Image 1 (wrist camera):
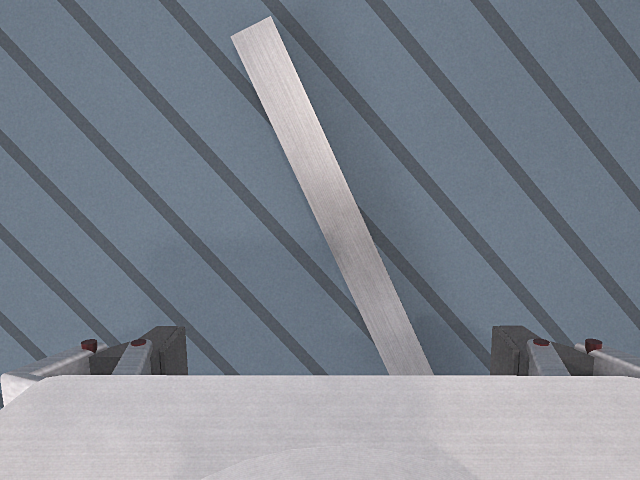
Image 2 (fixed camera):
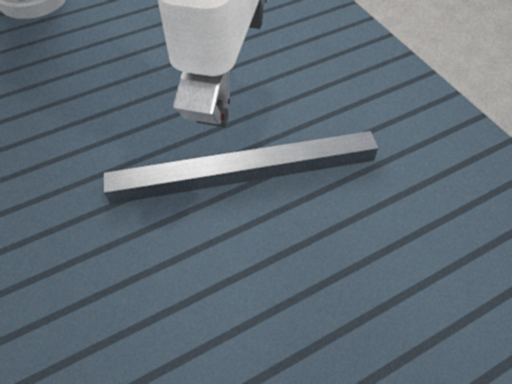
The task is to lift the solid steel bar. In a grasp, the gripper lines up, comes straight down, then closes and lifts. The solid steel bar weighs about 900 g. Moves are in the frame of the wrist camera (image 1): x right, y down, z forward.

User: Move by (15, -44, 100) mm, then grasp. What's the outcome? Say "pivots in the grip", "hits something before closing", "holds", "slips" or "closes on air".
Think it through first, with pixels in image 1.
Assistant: Open fingertips: (262, 231) and (455, 230)
Their height above the table: 12 mm
Way in: clear.
The fingers overlap it by 8 mm from their tips.
Width at the pads: 31 mm
Once gripped, the pads press on it about 20° from head-on.
Weight: about 900 g
Center of mass: (358, 258), 17 mm horizontally from the middle of where it's gripped
That's more twist than the pads can resist.
Answer: pivots in the grip
